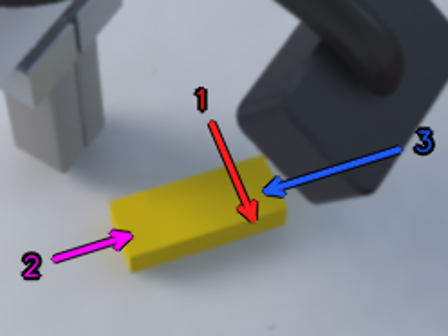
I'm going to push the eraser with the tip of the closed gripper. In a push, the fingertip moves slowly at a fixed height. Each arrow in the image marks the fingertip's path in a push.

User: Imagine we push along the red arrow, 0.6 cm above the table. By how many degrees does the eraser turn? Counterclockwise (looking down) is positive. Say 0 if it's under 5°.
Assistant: -53

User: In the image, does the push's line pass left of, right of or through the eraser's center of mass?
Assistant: Right of it

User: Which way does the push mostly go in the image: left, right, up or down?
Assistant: down
